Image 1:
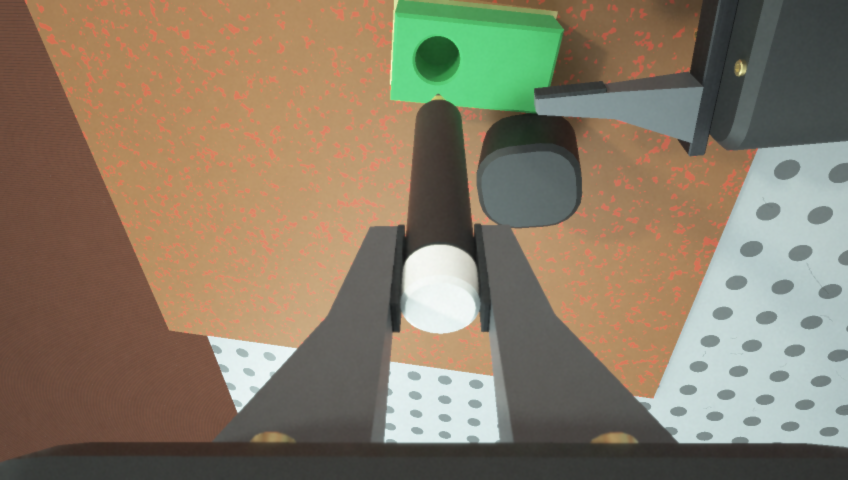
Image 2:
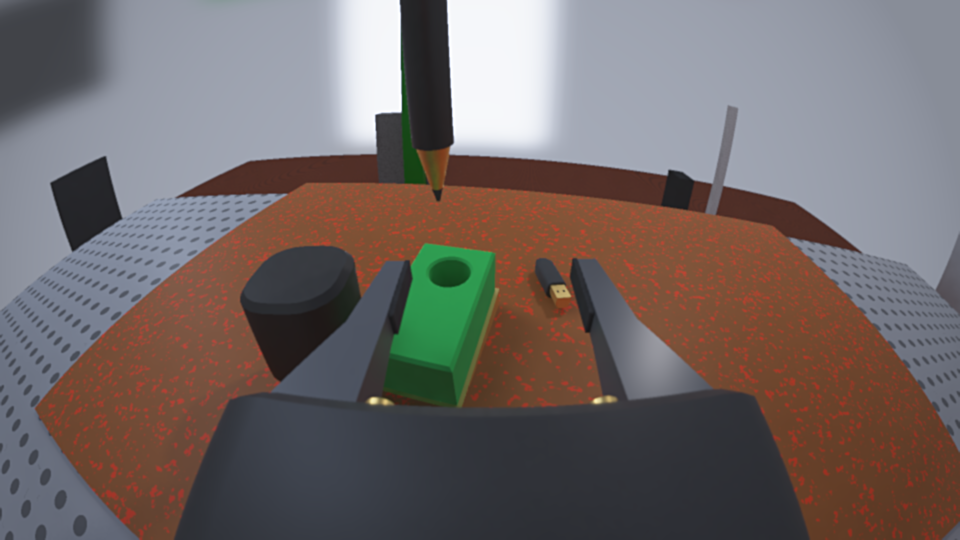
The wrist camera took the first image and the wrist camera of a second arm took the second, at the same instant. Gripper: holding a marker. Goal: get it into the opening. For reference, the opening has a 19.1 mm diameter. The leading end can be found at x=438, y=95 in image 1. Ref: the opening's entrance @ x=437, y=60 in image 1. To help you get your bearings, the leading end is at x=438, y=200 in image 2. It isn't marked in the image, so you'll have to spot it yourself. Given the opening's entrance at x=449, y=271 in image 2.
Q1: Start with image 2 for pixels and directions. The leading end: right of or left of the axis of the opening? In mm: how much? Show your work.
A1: Leading end at x=438, y=200, opening at x=449, y=271
Gap along the axis ≈ 35.6 mm
Pushed straight in, it lands at x=445, y=271
Its miss has a component of 3.9 px left
Scale that way ≈ 2.25 px/mm
Offset = 3.9 / 2.25 = 1.7 mm
Final answer: left, 1.7 mm
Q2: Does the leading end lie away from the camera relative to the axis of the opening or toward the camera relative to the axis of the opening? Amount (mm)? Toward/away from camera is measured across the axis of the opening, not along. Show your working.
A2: Image 2: leading end at x=438, y=200, opening at x=449, y=271
Image 1: leading end at x=438, y=95, opening at x=437, y=60
Let g be the gap along the axis, d the offset away from image 2's camera, and s the offset to the right in image 2
s ≈ -1.7 mm
In image 2 it looks 27.4 mm out along the axis: 0.77 g + 0.64 d = 27.4
In image 1 it looks 0.1 mm across the axis (right is positive): -0.96 d - 0.26 s = 0.1
Solving: g = 35.3 mm, d = 0.4 mm
Final answer: away, 0.4 mm
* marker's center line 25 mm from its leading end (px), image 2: x=433, y=139
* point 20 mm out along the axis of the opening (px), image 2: x=445, y=234
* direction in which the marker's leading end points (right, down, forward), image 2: [0.02, 0.76, 0.64]
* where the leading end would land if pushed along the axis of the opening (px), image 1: x=438, y=64
